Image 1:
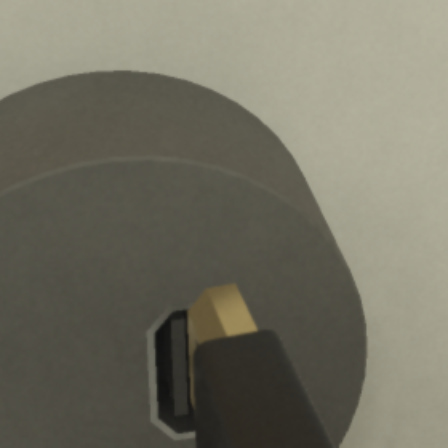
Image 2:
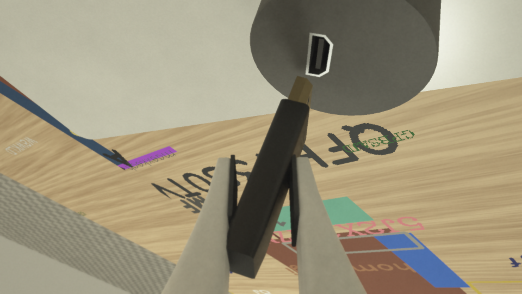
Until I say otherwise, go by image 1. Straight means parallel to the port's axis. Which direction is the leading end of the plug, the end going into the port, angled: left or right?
left
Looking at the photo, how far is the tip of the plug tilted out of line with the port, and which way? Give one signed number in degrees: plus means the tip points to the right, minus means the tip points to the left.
-5°
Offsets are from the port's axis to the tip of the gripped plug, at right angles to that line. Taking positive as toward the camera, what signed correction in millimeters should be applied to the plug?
-6.9 mm
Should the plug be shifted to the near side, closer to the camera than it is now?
No
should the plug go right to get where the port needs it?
no
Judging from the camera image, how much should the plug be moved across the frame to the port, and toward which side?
3.4 mm toward the left
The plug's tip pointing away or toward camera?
toward
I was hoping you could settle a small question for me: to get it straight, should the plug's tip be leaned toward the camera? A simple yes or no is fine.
No
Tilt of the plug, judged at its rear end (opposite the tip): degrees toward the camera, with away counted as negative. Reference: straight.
-2°
